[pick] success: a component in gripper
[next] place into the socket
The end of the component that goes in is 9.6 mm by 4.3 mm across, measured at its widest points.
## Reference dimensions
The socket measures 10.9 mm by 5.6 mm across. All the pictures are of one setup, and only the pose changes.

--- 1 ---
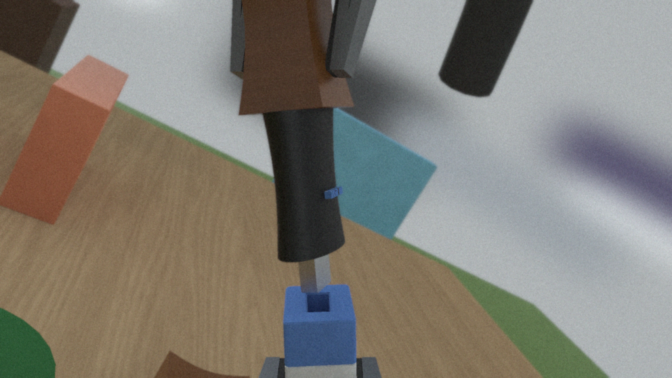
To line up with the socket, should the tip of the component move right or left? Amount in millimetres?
0 mm
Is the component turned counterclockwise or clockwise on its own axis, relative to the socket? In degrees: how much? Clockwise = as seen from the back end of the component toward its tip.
23° clockwise

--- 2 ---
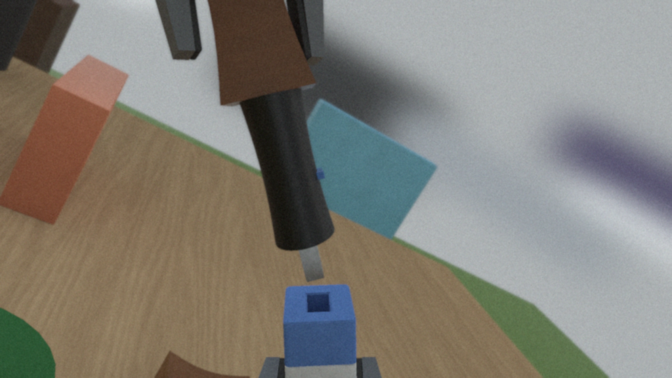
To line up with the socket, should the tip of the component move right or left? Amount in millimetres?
1 mm right
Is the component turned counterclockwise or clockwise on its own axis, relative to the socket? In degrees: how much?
2° counterclockwise
